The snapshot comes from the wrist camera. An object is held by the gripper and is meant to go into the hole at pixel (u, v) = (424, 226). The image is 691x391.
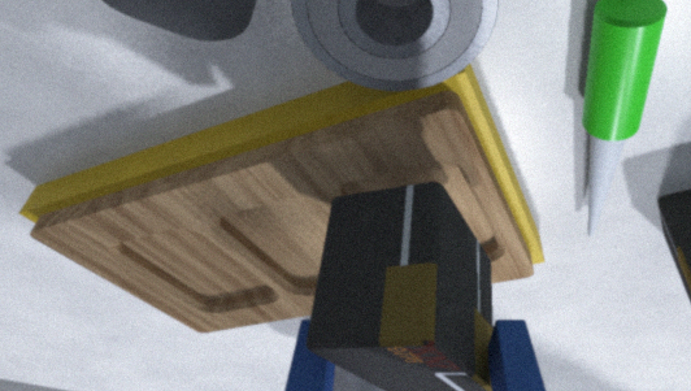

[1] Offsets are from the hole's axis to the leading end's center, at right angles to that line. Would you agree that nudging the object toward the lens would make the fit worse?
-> Yes

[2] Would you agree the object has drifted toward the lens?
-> Yes

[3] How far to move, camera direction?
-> 20 mm away from the camera.

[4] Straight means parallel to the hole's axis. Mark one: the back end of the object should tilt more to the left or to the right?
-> right

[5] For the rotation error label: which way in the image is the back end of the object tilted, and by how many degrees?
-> Left, 4°

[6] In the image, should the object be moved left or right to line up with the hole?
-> Right

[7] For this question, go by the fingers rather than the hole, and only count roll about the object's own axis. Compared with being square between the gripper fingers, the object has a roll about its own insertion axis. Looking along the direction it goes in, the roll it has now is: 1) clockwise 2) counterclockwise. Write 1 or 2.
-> 2

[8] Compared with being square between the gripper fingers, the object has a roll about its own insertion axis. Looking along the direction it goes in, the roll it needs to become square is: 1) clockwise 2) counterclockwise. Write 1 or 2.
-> 1

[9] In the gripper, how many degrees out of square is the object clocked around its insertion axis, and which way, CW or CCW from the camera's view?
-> 24° CCW

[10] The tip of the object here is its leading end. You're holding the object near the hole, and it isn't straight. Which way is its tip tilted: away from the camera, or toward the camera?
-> toward
